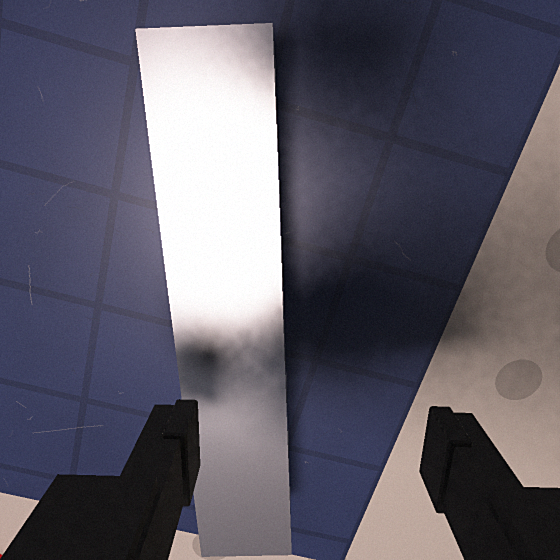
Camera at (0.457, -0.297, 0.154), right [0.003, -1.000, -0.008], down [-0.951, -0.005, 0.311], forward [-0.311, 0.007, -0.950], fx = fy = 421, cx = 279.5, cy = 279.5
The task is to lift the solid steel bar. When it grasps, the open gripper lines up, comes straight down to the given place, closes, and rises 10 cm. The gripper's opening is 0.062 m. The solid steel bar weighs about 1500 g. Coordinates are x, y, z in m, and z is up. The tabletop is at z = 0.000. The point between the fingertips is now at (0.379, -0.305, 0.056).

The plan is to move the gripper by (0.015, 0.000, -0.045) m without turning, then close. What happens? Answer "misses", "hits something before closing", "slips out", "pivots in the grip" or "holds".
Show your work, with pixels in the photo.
Open fingertips: (221, 319) and (390, 324)
Their height above the table: 0.012 m
Way in: a finger hits the solid steel bar at (212, 370).
Answer: hits something before closing

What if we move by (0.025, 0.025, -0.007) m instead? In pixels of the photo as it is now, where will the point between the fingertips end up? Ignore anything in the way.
(221, 341)

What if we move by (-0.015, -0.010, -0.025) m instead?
(334, 425)

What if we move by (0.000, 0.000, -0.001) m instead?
(311, 435)

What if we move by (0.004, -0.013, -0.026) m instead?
(347, 374)

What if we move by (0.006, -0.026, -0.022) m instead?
(388, 376)

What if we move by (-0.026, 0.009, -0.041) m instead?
(280, 421)
